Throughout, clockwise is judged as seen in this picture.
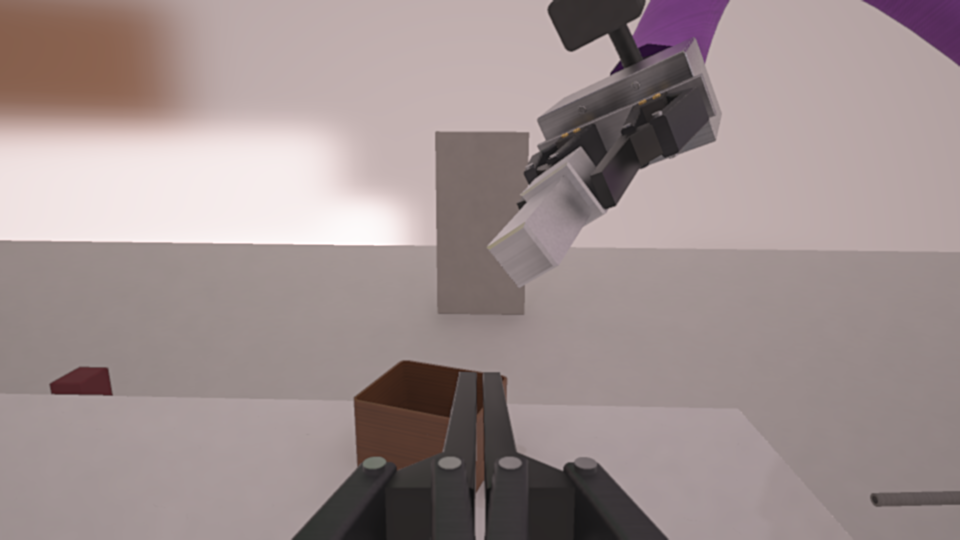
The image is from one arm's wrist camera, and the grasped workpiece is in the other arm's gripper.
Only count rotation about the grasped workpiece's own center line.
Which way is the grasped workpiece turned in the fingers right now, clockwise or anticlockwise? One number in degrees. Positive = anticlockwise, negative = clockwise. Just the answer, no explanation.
13
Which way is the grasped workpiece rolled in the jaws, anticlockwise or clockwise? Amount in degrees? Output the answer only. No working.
Anticlockwise, 13°
